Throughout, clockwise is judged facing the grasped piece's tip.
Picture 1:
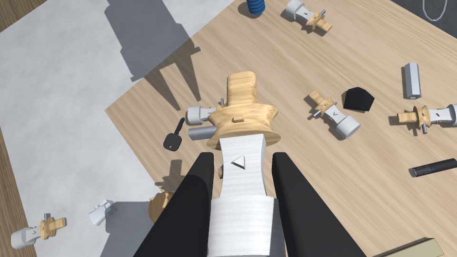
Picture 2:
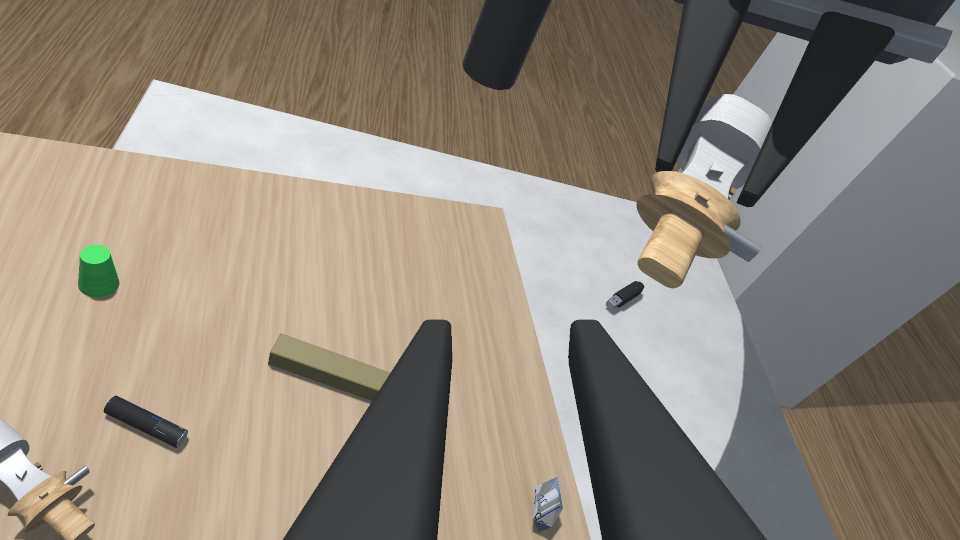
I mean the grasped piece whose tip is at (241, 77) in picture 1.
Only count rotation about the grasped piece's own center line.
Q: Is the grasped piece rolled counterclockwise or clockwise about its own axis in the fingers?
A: Clockwise
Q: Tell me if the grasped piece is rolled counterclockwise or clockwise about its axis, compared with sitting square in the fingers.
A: Clockwise
